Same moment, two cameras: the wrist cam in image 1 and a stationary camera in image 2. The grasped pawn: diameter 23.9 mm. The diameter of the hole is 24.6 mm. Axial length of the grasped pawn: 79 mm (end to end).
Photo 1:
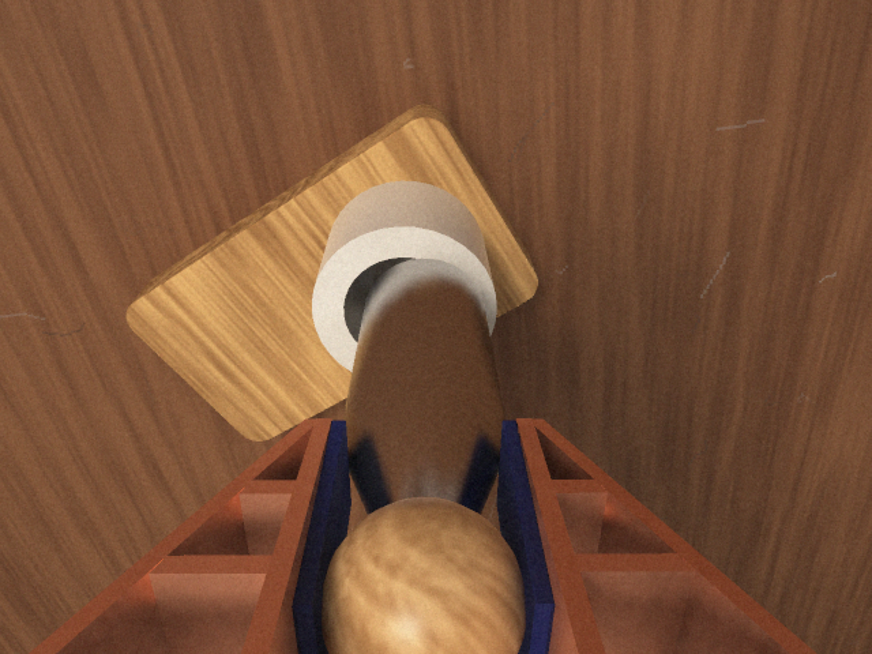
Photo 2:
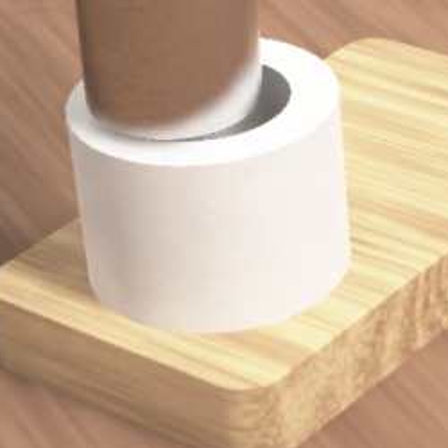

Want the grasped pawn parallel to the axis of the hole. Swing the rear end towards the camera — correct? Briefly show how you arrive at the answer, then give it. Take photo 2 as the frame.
Leading end at (174, 95)
10 mm back along its center line: (168, 30)
If it were straight, that would be at (166, 28)
The difference has a component of 2.1 px towards the camera
At about 3.34 px/mm, that's 2.1 / 3.34 = 0.6 mm
Its rear end leans asin(0.6 / 10) = 3° that way, so its leading end points away from the camera
Final answer: no
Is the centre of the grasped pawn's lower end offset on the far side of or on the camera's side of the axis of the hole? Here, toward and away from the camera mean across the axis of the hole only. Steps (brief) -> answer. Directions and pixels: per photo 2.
Photo 2: leading end at (174, 95), hole at (202, 97)
Photo 1: leading end at (424, 313), hole at (404, 312)
Let g be the gap along the axis, d the offset away from photo 2's camera, and s the offset to the right in photo 2
s ≈ -3.7 mm
In photo 2 it looks 0.7 mm out along the axis: 0.89 g + 0.46 d = 0.7
In photo 1 it looks 0.1 mm out along the axis: 0.5 g + 0.85 d - 0.17 s = 0.1
Solving: g = 1.6 mm, d = -1.6 mm
Final answer: camera's side
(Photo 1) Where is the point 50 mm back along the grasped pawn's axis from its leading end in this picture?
(424, 484)
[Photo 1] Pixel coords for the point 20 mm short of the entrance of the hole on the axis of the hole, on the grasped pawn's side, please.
(403, 370)
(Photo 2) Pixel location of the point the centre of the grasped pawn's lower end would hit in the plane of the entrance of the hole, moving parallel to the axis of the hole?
(175, 106)
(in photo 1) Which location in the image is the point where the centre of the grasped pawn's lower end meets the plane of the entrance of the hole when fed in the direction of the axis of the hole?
(424, 309)
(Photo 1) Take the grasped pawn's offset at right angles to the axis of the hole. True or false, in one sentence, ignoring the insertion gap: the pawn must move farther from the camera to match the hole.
True, it must move farther from the camera.
